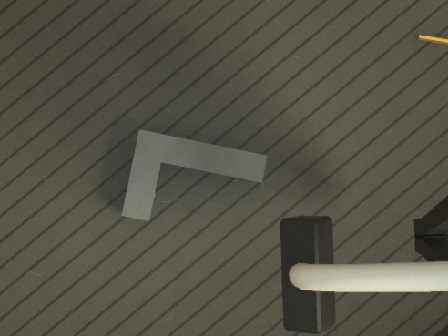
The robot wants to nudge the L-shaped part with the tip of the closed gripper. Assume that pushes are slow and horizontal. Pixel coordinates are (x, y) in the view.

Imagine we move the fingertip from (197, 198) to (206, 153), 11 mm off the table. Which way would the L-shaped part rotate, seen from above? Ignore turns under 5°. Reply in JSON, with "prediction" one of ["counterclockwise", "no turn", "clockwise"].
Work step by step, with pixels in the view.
In the view, it goes mostly up.
The center of mass is at (181, 166).
The push's line passes right of the center of mass.
Pushing up, right of the center of mass, turns it counterclockwise.
Answer: {"prediction": "counterclockwise"}
